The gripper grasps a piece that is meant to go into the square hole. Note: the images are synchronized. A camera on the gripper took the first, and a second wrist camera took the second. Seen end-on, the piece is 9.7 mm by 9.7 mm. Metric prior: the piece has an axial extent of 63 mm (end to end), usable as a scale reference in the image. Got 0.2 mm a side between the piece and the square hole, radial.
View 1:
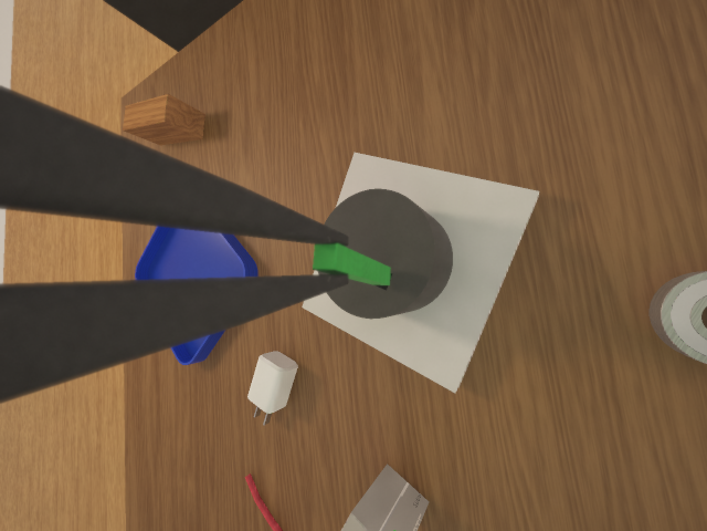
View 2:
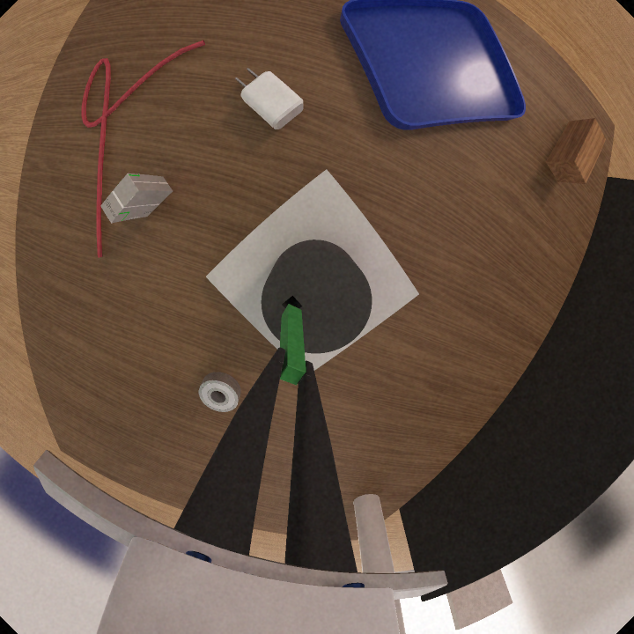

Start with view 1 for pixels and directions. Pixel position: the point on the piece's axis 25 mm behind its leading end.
(364, 270)
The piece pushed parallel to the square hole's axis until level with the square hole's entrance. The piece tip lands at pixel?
(385, 276)
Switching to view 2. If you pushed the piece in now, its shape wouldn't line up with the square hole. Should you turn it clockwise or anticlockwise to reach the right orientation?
Turn it clockwise.
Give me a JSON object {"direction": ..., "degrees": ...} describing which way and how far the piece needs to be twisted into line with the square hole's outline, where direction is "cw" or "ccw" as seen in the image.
{"direction": "cw", "degrees": 20}
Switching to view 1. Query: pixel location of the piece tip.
(382, 276)
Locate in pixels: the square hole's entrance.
(381, 278)
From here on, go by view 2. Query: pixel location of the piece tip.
(291, 312)
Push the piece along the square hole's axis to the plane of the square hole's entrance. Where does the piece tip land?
(291, 309)
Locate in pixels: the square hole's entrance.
(291, 305)
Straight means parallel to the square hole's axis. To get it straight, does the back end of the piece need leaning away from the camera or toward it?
Toward the camera
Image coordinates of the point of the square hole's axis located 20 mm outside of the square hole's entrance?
(290, 317)
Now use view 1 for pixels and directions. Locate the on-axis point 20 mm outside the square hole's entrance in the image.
(366, 278)
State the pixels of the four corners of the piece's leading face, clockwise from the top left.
(375, 268), (390, 268), (389, 284), (374, 284)
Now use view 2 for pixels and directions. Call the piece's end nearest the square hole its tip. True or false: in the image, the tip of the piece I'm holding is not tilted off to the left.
False
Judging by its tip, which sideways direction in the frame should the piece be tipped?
Right
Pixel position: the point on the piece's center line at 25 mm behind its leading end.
(291, 332)
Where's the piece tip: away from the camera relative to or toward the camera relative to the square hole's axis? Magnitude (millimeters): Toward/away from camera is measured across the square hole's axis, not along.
3 mm away
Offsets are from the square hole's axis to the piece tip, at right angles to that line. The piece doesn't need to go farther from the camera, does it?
No, it doesn't.
